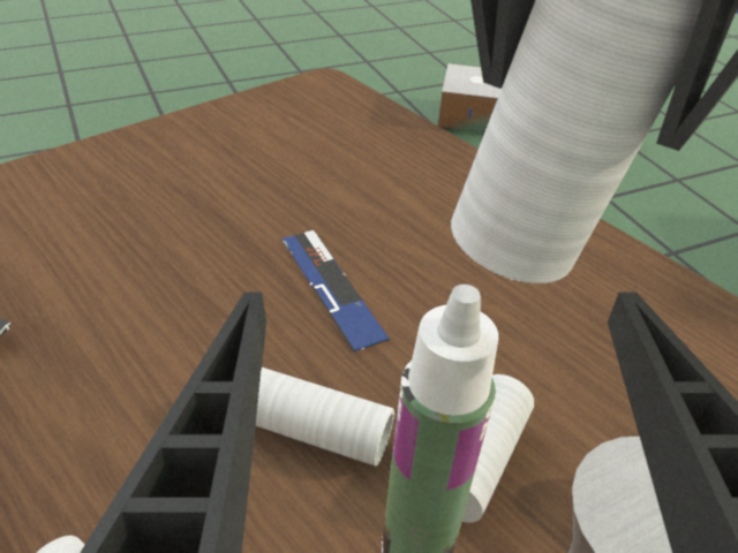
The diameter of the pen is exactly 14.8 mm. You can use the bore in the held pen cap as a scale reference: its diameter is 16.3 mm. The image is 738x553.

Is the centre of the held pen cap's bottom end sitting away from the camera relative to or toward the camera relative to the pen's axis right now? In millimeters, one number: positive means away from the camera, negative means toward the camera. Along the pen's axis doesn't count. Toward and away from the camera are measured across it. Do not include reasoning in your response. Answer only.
+3
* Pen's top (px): [466, 293]
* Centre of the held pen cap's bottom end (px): [511, 241]
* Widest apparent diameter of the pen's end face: 28 px
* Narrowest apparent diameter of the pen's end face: 18 px
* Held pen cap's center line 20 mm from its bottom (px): [565, 126]
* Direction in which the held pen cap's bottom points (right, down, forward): [-0.22, 0.73, 0.65]
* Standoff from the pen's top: 10 mm
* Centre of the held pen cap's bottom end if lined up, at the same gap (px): [475, 246]
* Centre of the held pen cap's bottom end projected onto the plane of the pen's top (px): [500, 288]
